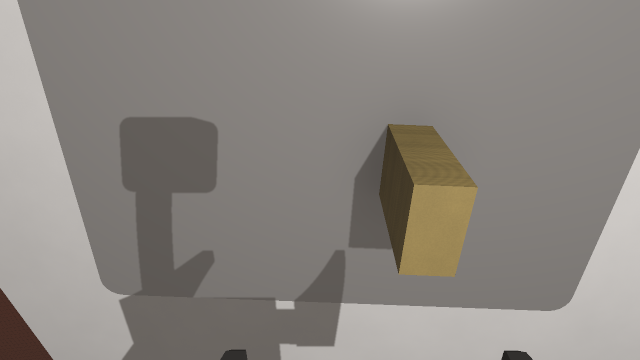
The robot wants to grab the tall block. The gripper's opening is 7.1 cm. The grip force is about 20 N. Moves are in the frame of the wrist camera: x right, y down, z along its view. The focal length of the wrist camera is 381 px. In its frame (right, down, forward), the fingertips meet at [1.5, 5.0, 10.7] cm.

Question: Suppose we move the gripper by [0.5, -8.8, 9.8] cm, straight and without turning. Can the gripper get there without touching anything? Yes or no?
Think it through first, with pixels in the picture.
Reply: Path of the gripper's tip: [373, 358] to [357, 108]
Height above the table: 16.1 cm to 3.4 cm
Nothing is in the way.
Answer: Yes

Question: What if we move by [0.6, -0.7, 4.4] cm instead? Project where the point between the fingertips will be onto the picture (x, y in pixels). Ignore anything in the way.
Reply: [371, 289]

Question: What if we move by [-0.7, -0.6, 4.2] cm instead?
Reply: [339, 291]

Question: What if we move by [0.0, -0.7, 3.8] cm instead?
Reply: [359, 293]

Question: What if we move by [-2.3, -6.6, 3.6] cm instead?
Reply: [299, 136]

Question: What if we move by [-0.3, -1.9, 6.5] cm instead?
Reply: [346, 248]

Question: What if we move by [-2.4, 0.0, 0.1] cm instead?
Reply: [287, 357]
